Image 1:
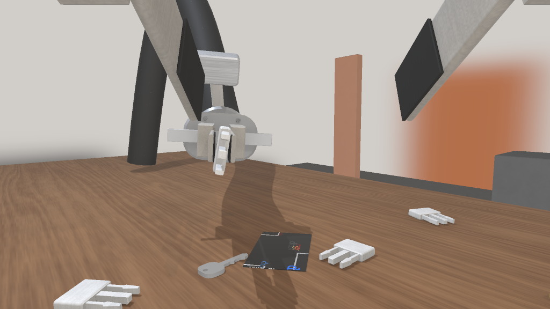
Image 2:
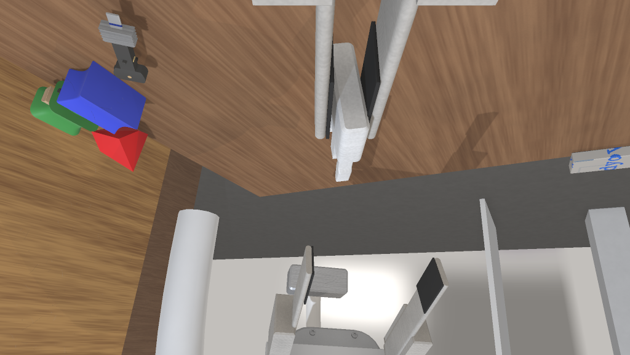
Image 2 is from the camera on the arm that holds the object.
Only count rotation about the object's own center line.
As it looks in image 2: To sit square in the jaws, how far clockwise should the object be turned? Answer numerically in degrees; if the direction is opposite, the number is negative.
7
